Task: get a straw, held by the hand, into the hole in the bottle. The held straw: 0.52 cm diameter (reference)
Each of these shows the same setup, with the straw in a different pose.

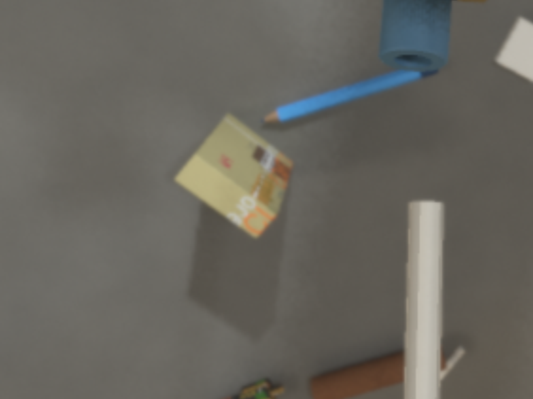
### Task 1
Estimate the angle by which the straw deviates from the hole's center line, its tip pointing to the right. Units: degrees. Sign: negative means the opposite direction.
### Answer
-3

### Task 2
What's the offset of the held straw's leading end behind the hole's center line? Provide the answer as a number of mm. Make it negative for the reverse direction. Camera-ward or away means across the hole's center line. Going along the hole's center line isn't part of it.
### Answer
0

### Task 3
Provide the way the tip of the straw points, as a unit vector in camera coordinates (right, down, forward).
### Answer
[0.02, -0.99, 0.15]

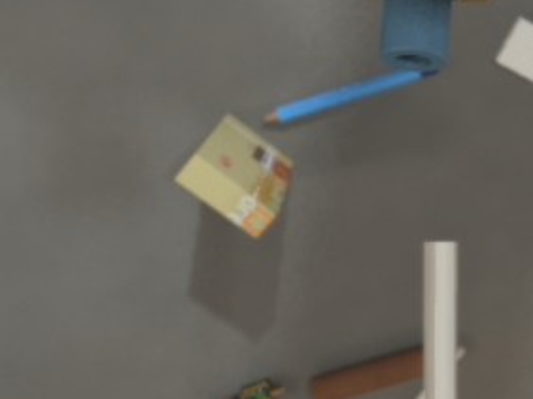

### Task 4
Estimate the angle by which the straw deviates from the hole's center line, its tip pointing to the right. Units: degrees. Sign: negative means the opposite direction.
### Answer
-4

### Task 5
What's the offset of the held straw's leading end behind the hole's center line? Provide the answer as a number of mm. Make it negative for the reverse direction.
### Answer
8

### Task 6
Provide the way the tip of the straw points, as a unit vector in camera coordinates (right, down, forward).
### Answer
[0.01, -0.99, 0.13]

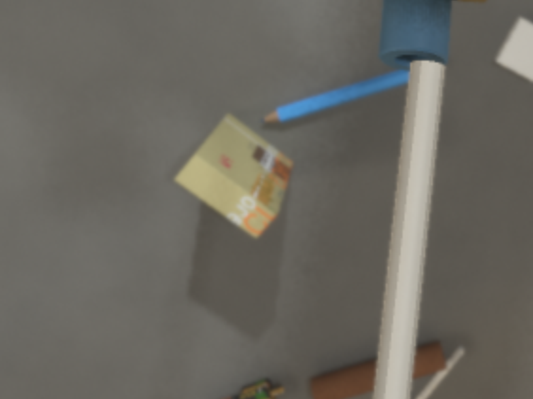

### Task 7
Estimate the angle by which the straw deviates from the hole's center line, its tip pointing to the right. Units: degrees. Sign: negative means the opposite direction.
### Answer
2

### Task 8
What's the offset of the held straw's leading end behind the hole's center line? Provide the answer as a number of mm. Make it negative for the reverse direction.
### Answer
-5

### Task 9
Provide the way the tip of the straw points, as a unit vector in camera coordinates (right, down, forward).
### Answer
[0.11, -0.99, 0.10]

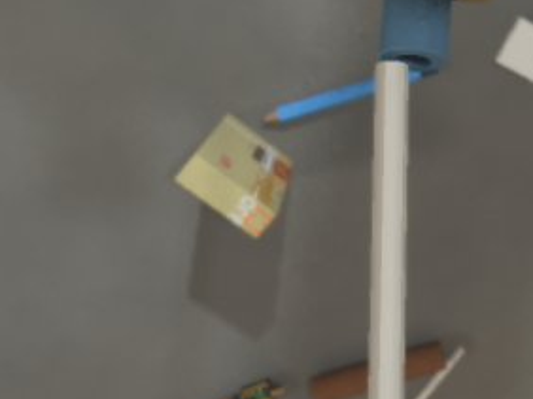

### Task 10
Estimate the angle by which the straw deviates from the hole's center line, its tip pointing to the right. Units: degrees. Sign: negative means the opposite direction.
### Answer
-3

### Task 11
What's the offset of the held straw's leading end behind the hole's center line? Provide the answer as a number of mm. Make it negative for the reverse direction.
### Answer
1

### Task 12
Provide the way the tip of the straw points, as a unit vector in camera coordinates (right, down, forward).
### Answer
[0.01, -0.99, 0.14]

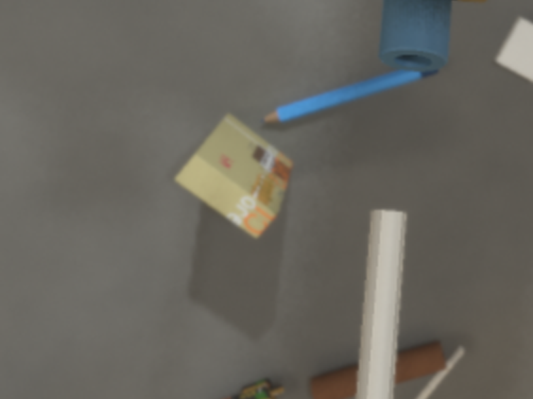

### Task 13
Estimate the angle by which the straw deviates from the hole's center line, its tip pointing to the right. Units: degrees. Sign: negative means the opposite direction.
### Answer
0

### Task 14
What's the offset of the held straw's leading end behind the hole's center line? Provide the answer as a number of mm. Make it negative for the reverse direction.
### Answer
-1

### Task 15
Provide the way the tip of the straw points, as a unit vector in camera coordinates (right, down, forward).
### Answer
[0.07, -0.98, 0.18]

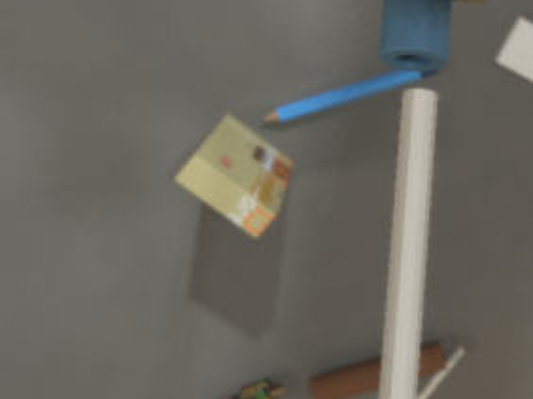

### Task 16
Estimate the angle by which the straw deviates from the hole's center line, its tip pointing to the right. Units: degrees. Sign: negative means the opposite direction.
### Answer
0

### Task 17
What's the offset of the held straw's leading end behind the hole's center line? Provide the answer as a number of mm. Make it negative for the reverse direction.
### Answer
-3

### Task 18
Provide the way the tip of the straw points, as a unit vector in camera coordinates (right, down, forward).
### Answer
[0.07, -0.98, 0.17]
